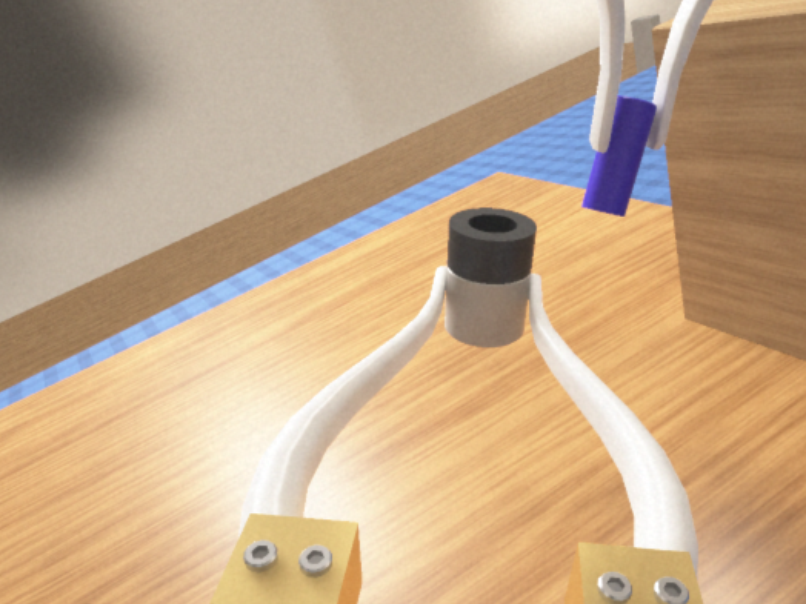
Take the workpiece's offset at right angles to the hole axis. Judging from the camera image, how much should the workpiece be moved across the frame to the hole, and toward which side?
29 mm toward the left

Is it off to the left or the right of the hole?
right

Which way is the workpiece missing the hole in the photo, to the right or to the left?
It's missing it to the right.

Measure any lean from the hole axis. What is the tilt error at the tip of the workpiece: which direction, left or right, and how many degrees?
Left, 7°

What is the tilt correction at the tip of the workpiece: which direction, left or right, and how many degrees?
Right, 7°

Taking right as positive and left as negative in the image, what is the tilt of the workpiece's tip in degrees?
-7°

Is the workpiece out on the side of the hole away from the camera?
Yes

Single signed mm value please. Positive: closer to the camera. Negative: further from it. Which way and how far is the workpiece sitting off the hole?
-5

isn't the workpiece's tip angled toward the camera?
yes

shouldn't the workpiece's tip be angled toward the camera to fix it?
no

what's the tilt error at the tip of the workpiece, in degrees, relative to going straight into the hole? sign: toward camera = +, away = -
+17°
